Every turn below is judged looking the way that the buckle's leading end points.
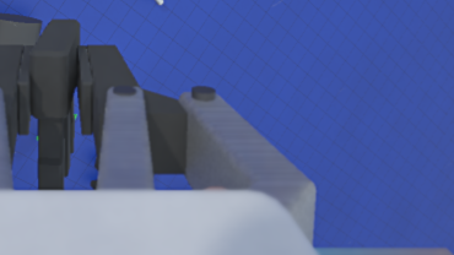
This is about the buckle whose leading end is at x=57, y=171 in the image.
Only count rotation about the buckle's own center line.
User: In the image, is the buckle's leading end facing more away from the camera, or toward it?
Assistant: Away

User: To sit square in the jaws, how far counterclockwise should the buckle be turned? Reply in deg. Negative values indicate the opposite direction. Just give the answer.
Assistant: 7
